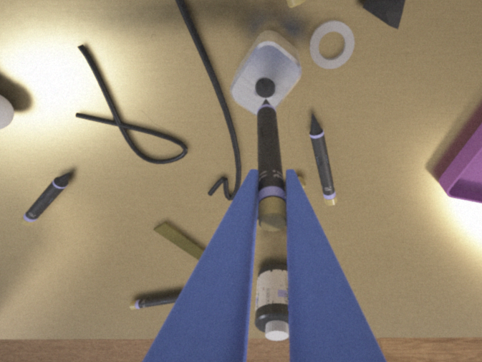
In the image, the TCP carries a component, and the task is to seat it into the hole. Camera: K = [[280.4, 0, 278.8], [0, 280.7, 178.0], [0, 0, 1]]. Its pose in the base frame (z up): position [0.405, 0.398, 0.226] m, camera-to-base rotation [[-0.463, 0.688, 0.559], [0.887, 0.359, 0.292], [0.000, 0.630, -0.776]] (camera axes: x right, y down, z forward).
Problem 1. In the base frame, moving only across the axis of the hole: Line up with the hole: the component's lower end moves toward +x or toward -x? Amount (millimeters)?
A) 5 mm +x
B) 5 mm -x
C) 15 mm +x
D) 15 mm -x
B

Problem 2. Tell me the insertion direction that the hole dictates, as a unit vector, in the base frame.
[0.00, 0.00, -1.00]

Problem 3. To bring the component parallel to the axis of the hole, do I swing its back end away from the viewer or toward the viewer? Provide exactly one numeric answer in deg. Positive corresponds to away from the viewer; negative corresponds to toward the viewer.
-4

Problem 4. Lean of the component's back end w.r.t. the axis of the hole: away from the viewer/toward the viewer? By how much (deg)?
4° away

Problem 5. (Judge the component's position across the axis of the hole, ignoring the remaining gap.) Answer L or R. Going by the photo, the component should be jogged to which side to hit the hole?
L

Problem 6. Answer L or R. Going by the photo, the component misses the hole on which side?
R

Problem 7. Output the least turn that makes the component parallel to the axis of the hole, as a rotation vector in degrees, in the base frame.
[6, -3, 0]

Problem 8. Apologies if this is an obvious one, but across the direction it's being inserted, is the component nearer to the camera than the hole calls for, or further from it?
further

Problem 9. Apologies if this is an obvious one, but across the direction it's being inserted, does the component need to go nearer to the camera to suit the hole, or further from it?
nearer

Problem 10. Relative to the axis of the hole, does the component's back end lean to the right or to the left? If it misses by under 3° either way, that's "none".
right

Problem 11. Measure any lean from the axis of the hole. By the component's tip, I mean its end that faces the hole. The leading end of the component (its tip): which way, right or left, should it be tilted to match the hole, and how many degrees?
Right, 4°

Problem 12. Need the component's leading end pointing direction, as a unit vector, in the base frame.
[-0.05, -0.10, -0.99]
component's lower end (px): (265, 99)
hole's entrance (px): (265, 88)
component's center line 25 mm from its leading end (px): (267, 119)
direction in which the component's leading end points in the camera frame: [-0.06, -0.69, 0.72]
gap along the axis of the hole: 5 mm
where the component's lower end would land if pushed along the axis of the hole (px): (266, 96)
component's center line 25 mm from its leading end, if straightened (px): (264, 116)
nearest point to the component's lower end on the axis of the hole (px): (264, 91)
